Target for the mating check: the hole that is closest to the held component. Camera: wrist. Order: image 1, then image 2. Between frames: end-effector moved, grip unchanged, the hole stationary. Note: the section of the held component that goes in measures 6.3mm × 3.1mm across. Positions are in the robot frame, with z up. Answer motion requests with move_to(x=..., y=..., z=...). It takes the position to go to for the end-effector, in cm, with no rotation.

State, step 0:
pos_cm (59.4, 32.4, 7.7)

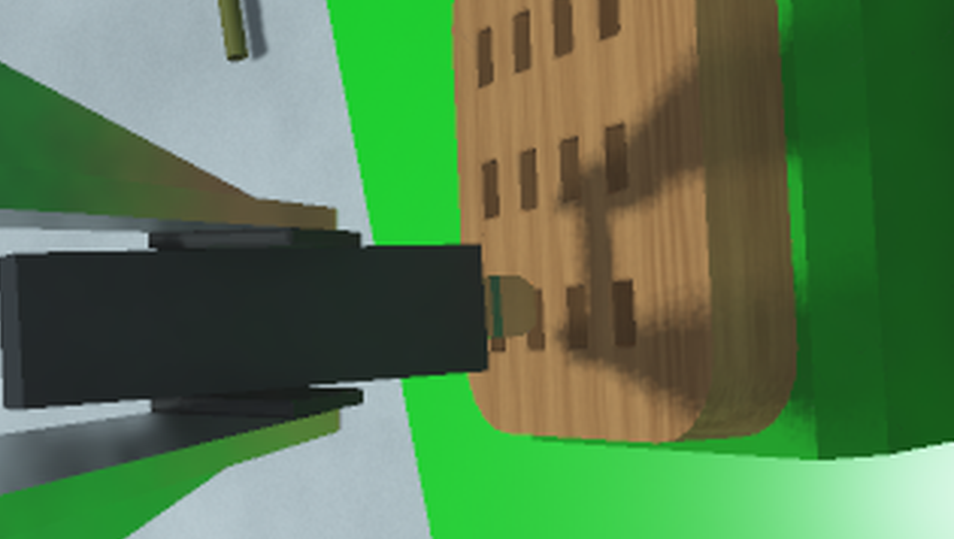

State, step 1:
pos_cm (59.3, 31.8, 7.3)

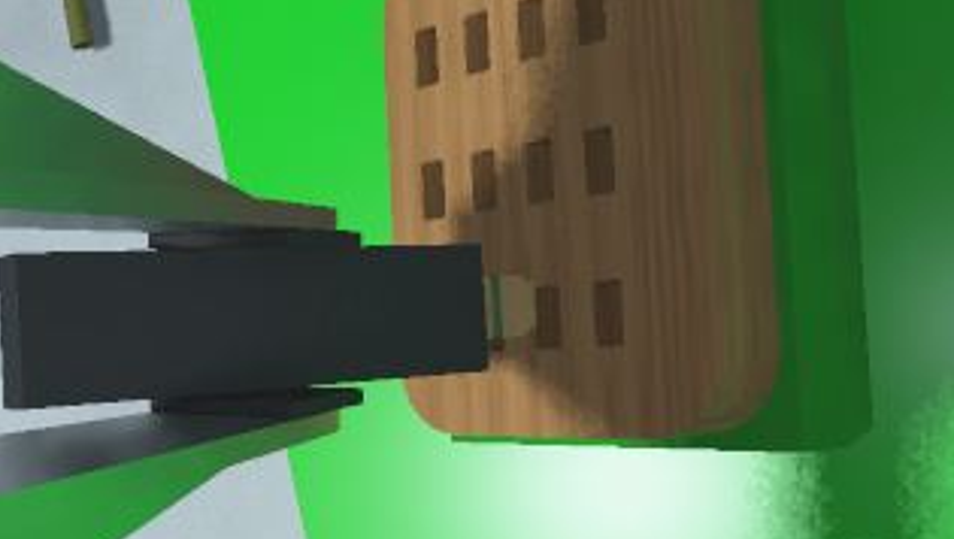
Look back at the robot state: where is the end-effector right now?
(59.3, 31.8, 7.3)
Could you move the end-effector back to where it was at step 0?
move_to(x=59.4, y=32.4, z=7.7)
